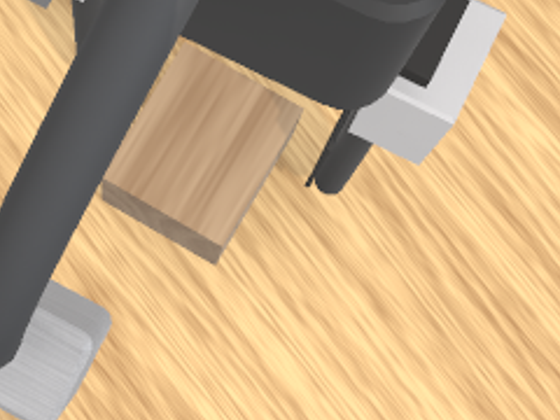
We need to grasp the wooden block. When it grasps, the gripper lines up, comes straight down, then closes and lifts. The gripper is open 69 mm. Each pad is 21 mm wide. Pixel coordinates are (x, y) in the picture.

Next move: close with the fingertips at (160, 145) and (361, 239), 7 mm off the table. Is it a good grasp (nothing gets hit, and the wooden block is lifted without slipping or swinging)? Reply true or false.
false
